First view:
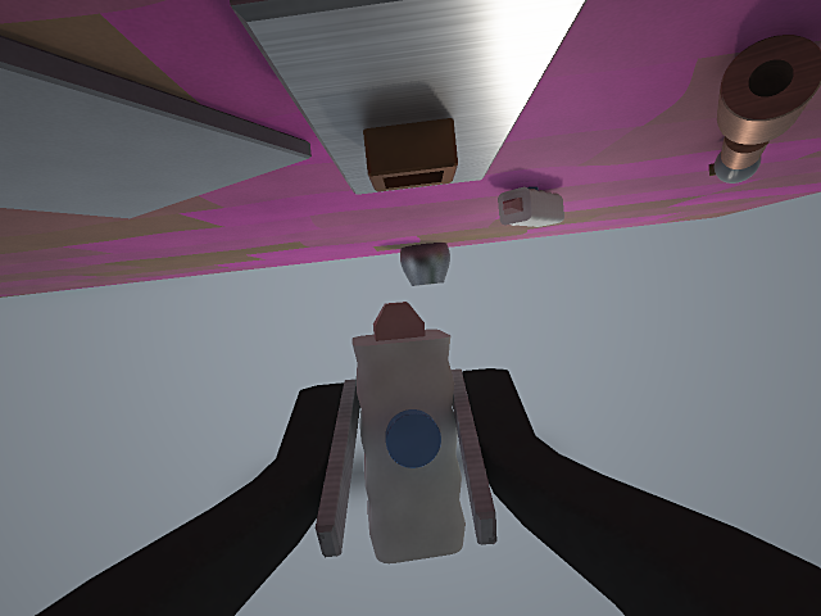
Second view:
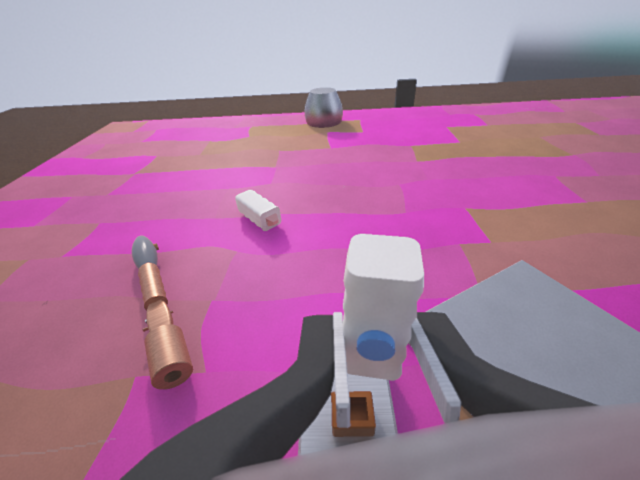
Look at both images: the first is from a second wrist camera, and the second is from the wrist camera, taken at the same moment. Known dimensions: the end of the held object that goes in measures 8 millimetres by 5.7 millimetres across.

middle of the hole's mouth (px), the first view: [413, 180]
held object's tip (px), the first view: [396, 302]
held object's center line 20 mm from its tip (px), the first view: [406, 421]
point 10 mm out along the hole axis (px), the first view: [420, 244]
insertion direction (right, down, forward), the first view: [-0.11, -0.99, -0.03]
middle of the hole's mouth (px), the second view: [352, 408]
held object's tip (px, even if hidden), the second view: [370, 363]
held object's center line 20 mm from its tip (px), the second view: [376, 317]
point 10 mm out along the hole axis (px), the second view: [353, 393]
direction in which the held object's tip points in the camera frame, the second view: [0.03, 0.79, 0.61]
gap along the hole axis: 0.0187 m
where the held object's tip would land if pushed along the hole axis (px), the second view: [367, 394]
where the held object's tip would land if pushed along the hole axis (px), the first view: [383, 190]
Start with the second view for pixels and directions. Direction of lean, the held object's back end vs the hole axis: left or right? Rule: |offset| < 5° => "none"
none
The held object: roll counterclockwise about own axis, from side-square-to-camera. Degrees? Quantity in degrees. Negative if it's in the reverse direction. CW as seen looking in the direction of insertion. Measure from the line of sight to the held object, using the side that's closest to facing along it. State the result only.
5
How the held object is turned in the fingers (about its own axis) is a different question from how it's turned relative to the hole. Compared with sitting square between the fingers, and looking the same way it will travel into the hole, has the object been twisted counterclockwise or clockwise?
clockwise
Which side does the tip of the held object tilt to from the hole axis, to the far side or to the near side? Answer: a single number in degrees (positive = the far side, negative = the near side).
-1
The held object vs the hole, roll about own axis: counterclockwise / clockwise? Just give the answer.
clockwise
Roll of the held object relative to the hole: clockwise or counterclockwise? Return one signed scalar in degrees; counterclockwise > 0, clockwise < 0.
-9
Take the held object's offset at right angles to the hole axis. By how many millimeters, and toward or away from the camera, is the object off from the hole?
5.0 mm away from the camera.
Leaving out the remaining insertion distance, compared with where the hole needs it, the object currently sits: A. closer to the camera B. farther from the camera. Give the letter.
B
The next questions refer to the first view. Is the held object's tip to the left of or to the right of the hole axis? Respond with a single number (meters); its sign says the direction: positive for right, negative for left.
-0.0048
